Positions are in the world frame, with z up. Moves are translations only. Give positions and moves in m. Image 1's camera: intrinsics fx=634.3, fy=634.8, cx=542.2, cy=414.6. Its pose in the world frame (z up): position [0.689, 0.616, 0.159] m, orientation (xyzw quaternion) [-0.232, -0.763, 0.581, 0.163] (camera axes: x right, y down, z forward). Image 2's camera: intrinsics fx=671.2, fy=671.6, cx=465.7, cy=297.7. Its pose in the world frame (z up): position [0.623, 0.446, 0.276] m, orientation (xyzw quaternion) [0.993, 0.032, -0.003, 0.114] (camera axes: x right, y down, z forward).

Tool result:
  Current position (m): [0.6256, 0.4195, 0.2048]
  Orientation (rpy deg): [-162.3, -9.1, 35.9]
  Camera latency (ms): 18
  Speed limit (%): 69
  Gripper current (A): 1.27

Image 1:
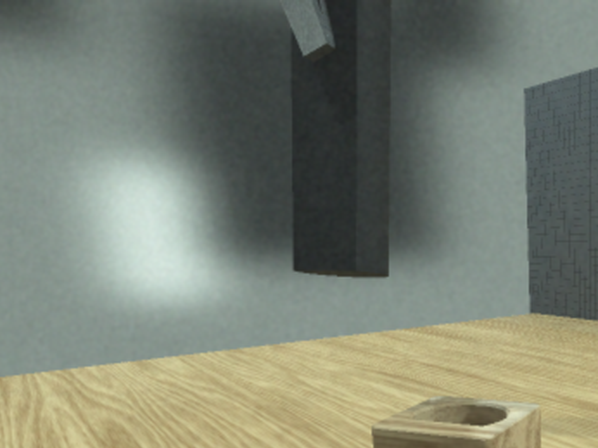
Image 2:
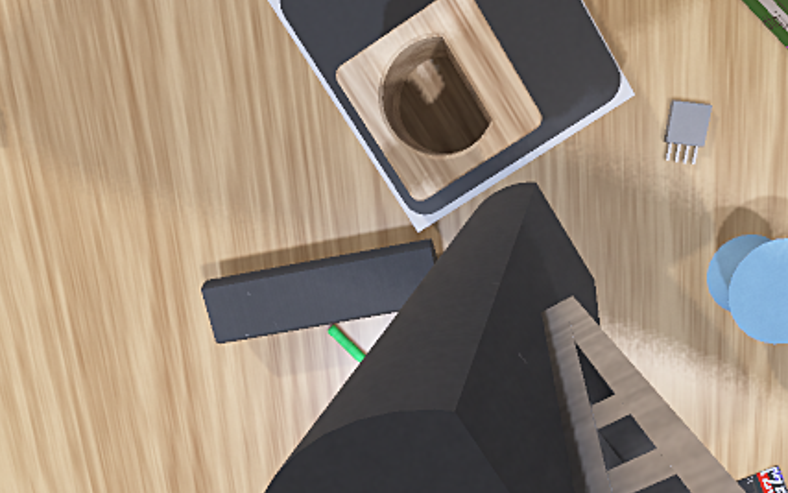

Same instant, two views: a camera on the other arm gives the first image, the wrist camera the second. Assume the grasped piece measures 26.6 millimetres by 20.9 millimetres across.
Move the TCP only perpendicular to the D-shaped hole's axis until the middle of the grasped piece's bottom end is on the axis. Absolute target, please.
[0.6044, 0.4490, 0.2048]
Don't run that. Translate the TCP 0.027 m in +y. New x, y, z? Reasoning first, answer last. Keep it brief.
Now at [0.6256, 0.4195, 0.2048]
Move by [0.0000, 0.0270, 0.0000]
x: 0.6256 + 0.0000 = 0.6256
y: 0.4195 + 0.0270 = 0.4465
z: 0.2048 + 0.0000 = 0.2048
Answer: [0.6256, 0.4465, 0.2048]
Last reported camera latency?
18 ms
